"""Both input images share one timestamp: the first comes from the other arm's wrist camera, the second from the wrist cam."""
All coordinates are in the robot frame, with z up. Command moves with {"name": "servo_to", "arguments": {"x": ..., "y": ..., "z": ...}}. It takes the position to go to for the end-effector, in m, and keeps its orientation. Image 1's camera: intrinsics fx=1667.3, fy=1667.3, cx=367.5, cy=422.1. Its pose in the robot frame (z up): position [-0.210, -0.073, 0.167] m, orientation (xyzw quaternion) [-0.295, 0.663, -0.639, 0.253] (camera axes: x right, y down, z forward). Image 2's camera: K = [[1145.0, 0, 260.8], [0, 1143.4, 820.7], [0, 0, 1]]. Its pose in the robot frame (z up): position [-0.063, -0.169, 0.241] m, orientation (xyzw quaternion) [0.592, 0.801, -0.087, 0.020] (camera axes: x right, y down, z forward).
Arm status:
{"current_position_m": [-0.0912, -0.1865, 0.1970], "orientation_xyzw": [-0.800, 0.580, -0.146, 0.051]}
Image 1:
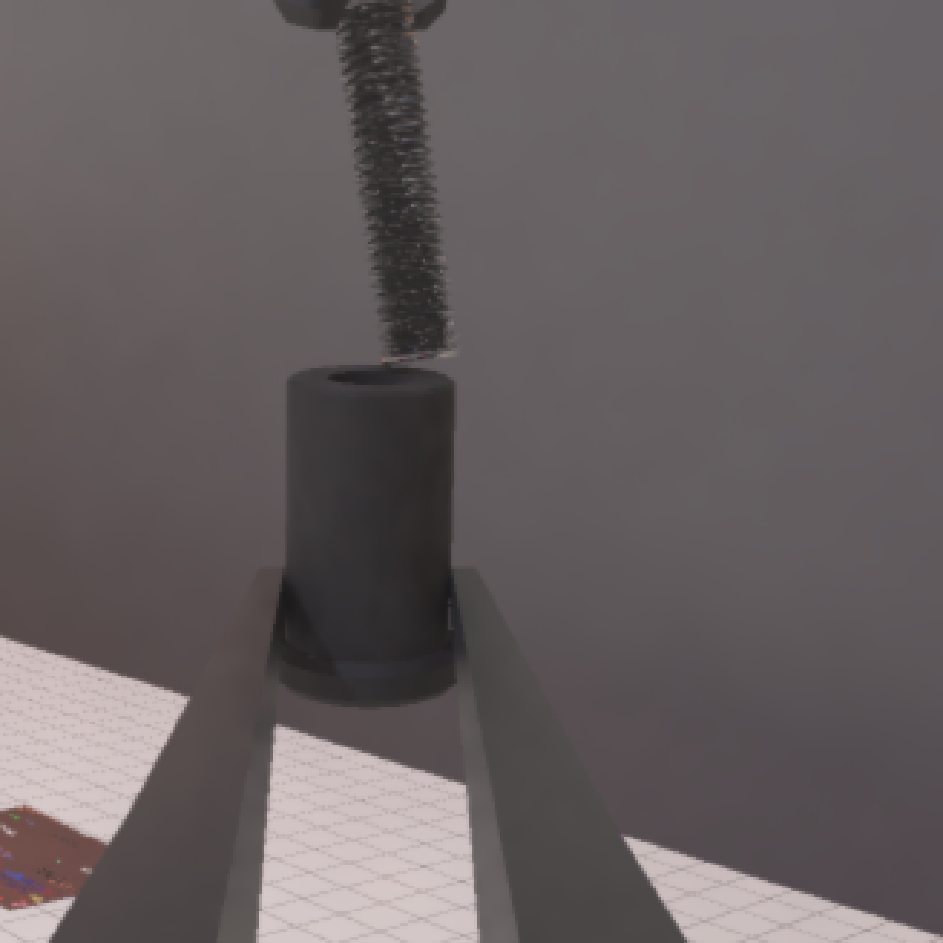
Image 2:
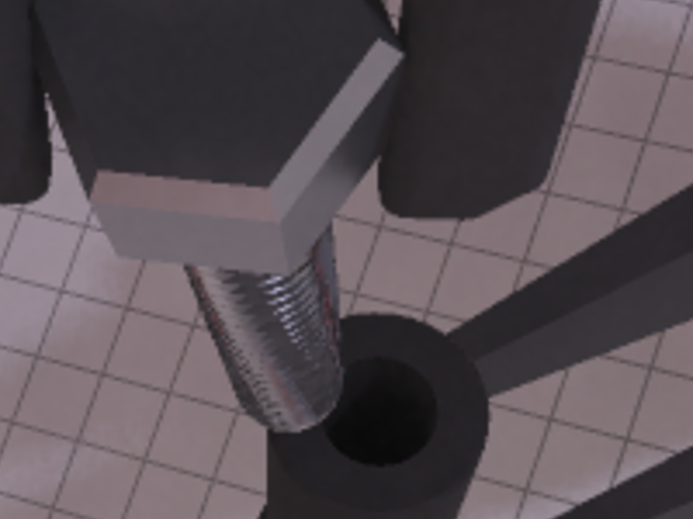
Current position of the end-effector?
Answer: [-0.0912, -0.1865, 0.1970]
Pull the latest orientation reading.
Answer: [-0.800, 0.580, -0.146, 0.051]
